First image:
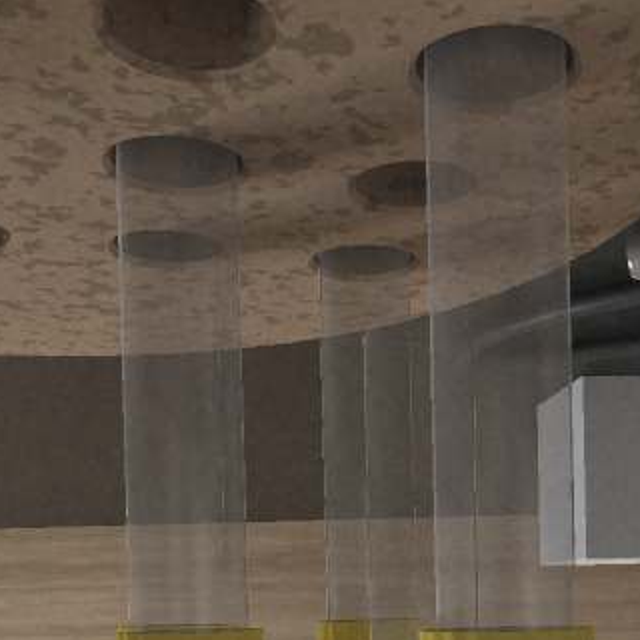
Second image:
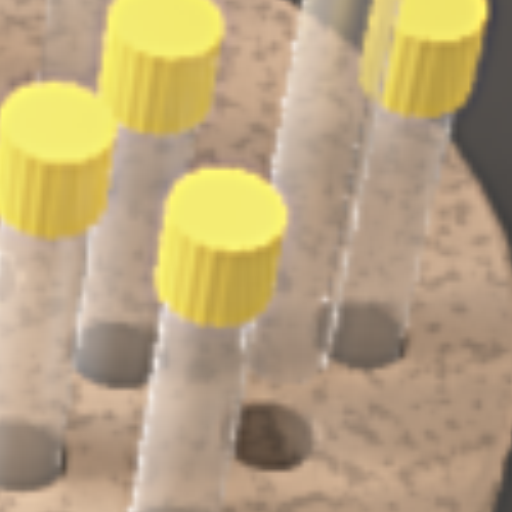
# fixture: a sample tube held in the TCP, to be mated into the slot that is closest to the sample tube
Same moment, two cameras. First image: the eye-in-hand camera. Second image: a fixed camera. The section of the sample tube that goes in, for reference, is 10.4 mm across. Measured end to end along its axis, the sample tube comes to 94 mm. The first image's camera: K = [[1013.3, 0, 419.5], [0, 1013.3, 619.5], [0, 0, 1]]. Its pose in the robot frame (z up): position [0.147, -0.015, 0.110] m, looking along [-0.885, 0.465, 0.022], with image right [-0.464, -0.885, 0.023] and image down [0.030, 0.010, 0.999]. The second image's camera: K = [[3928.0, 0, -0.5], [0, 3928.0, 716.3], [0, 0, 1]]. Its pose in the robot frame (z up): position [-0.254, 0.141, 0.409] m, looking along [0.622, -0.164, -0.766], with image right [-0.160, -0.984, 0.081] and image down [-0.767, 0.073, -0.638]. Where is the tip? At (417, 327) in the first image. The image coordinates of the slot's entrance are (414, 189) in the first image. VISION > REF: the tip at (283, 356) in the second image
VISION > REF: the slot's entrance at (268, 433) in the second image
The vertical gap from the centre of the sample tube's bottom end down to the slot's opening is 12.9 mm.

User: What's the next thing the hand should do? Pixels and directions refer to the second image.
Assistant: It's lined up and straight, so push it straight in.
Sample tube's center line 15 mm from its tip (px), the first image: (421, 486)
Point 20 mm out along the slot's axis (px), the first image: (419, 402)
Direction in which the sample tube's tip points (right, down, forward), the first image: [-0.02, -1.00, -0.02]
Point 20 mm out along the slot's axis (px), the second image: (291, 314)
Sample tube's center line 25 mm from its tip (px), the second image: (313, 199)
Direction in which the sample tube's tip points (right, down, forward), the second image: [-0.08, 0.64, 0.76]
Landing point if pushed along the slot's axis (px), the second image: (268, 432)
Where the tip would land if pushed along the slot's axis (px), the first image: (414, 189)
